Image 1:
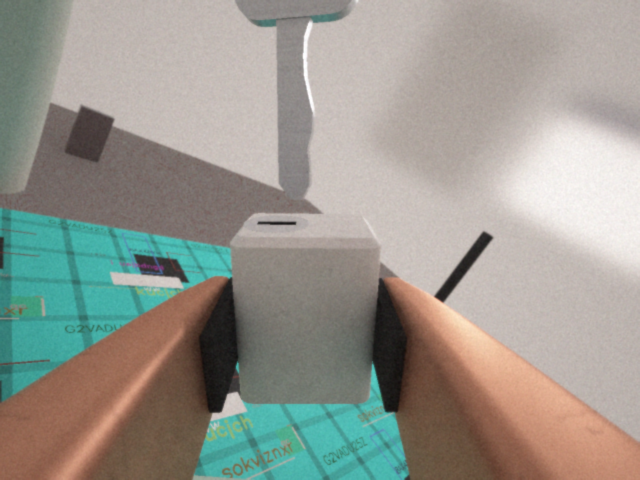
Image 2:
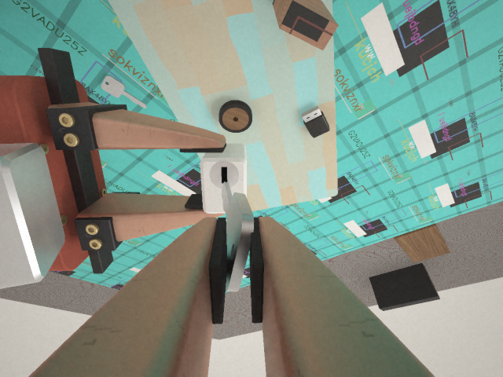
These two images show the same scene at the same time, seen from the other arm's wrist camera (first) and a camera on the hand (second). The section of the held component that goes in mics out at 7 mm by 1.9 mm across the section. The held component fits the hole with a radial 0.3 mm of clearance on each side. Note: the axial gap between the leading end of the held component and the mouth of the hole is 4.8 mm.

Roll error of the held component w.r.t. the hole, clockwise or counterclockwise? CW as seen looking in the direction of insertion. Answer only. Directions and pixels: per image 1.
Clockwise
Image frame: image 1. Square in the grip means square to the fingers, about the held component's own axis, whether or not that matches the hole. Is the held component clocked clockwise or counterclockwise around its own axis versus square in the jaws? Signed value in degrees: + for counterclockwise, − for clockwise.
-13
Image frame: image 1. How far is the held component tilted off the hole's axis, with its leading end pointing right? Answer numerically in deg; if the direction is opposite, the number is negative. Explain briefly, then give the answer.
Leading end at [297, 199]
30 mm back along its center line: [296, 29]
If it were straight, that would be at [296, 21]
The difference has a component of 0.8 px right
At about 5.83 px/mm, that's 0.8 / 5.83 = 0.1 mm
Its back end leans asin(0.1 / 30) = 0° that way
Final answer: 0
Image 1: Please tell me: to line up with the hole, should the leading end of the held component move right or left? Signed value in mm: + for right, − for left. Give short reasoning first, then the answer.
Leading end at [297, 199], hole at [276, 223]
Gap along the axis ≈ 4.8 mm
Pushed straight in, it lands at [297, 223]
Its miss has a component of 20.6 px right
Scale that way ≈ 5.08 px/mm
Offset = 20.6 / 5.08 = 4.1 mm
Final answer: -4.1
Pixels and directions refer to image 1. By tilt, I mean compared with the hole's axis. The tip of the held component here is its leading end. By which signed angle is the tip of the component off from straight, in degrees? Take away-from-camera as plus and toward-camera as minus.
-8°
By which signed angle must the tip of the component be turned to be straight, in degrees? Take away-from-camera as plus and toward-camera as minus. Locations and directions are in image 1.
+8°
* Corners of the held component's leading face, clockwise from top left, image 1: [290, 199], [293, 199], [303, 199], [301, 199]
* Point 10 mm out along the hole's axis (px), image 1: [275, 172]
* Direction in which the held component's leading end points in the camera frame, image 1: [-0.01, 0.98, 0.18]
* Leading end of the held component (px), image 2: [224, 187]
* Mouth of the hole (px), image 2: [224, 175]
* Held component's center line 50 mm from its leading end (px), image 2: [238, 254]
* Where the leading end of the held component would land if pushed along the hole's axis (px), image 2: [224, 183]
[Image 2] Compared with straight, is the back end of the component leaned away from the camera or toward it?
Toward the camera
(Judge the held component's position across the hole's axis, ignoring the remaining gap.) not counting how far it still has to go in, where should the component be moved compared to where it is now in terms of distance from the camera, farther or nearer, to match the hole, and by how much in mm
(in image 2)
nearer, 3.9 mm
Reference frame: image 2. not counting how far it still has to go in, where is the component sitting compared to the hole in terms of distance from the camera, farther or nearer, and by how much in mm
farther, 3.9 mm
